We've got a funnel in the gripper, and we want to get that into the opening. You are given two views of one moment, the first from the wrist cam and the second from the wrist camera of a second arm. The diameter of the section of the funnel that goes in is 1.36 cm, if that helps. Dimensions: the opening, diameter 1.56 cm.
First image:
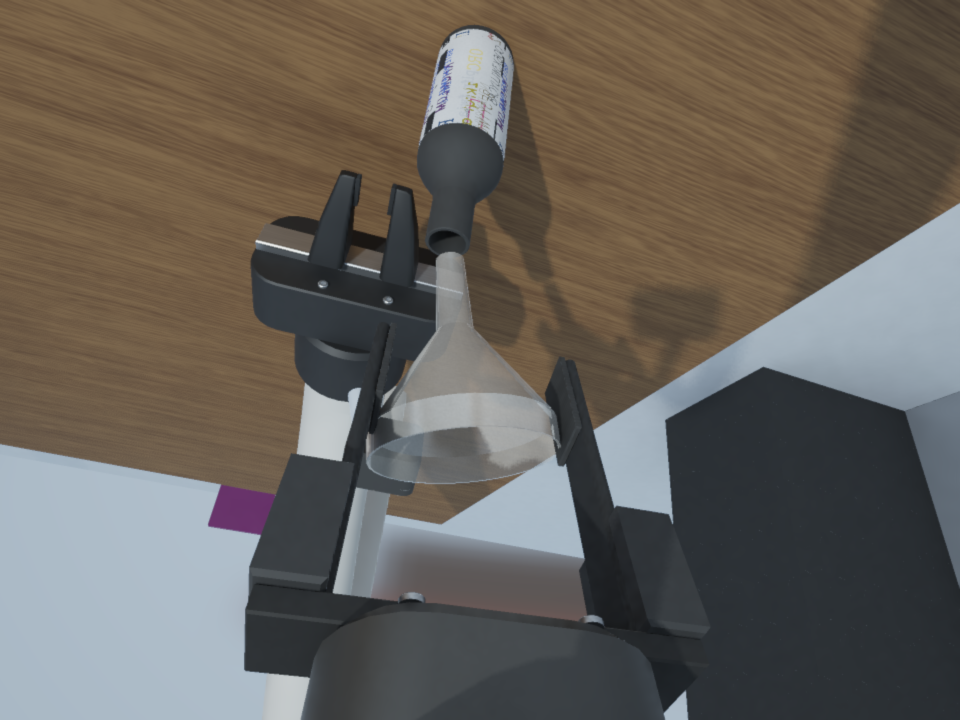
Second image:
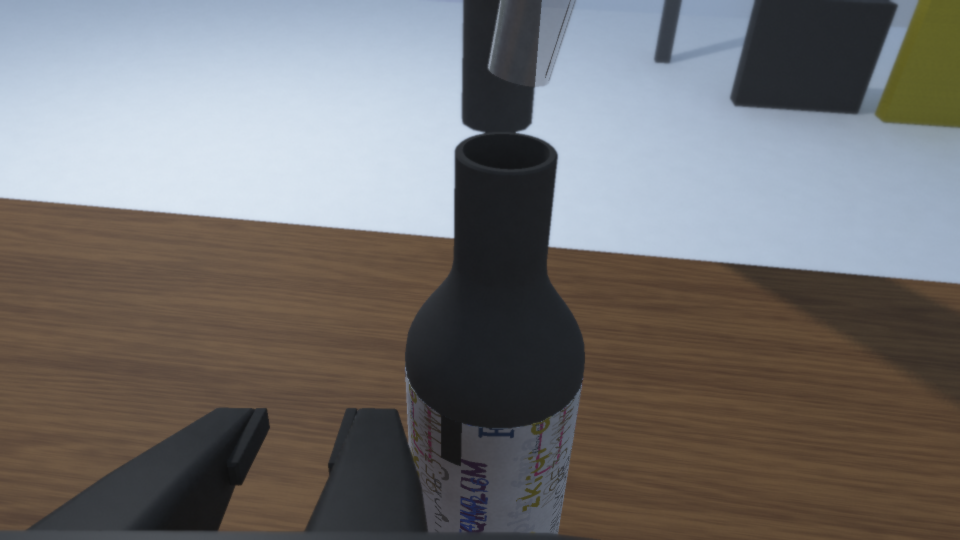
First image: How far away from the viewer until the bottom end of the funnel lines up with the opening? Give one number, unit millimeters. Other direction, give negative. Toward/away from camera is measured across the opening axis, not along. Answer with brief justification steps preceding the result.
The first image: tip at x=450, y=260, opening at x=447, y=243
The second image: tip at x=518, y=74, opening at x=506, y=150
Let g be the gap along the axis, d the offset away from the first image's camera, and s the offset to the right in the first image
s ≈ 2.1 mm
In the first image it looks 6.2 mm out along the axis: 0.76 g + 0.65 d = 6.2
In the second image it looks 13.1 mm out along the axis: 0.92 g - 0.39 d + 0.06 s = 13.1
Solving: g = 12.1 mm, d = -4.6 mm
So: 4.6

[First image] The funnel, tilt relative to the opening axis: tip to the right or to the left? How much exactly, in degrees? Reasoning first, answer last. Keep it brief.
Tip at x=450, y=260
50 mm back along its center line: x=458, y=375
If it were straight, that would be at x=432, y=372
The difference has a component of 26.1 px to the right
At about 2.85 px/mm, that's 26.1 / 2.85 = 9.2 mm
Its tail end leans asin(9.2 / 50) = 11° that way, so its tip points to the left
So: left, 11 deg

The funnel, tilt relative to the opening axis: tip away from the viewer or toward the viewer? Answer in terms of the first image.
toward
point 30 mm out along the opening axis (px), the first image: x=437, y=303
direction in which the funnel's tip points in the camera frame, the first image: [-0.08, -0.89, 0.44]
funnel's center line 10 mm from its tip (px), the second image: x=533, y=15
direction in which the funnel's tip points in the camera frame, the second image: [-0.21, 0.81, 0.55]
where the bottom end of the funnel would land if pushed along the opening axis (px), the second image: x=514, y=140
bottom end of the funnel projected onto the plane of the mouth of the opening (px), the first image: x=453, y=237

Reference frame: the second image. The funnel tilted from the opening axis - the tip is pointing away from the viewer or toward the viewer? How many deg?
0 deg

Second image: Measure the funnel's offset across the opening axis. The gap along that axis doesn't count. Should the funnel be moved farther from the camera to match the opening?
No

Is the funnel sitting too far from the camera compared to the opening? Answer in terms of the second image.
Yes
